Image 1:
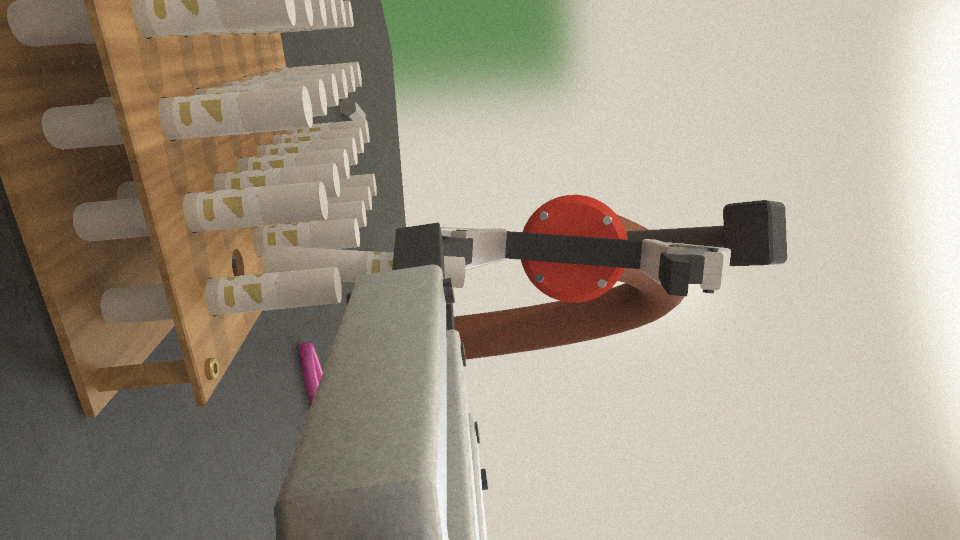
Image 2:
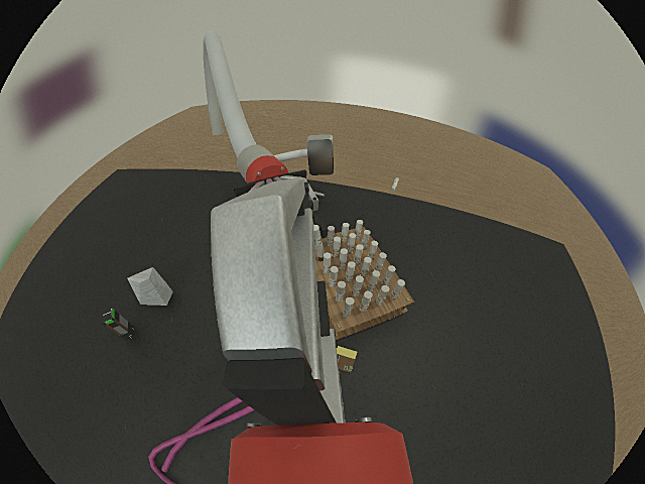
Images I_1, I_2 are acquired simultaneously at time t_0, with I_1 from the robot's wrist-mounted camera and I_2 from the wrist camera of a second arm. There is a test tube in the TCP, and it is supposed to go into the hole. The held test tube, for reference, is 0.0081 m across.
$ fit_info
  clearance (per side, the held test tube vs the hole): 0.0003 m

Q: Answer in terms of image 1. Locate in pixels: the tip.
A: [265, 261]
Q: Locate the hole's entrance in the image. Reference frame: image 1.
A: [238, 266]
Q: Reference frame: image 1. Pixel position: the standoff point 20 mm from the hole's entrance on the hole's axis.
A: [318, 258]
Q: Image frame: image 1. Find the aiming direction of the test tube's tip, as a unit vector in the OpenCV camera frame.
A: [-0.98, -0.06, -0.16]
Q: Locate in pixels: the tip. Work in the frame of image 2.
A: [321, 255]
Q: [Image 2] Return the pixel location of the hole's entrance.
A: [320, 258]
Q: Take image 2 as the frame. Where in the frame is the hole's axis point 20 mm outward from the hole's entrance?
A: [321, 247]
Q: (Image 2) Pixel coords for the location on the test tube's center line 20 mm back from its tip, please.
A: [318, 245]
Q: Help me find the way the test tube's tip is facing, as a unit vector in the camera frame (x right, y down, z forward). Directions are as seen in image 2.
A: [0.10, 0.58, 0.81]
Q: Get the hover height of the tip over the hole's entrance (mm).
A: 6.8 mm
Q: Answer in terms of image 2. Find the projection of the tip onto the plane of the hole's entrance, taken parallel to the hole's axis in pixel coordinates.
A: [321, 258]
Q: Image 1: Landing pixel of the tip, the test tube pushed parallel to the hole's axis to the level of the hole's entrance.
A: [237, 263]
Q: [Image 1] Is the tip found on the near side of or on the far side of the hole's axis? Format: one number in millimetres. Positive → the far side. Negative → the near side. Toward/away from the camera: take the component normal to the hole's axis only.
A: -0.1
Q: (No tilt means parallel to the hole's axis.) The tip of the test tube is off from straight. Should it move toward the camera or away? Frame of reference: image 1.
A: away
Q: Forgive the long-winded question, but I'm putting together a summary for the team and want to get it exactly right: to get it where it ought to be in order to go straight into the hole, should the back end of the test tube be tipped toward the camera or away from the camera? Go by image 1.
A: Toward
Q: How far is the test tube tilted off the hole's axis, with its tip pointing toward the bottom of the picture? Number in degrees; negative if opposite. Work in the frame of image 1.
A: -9.0
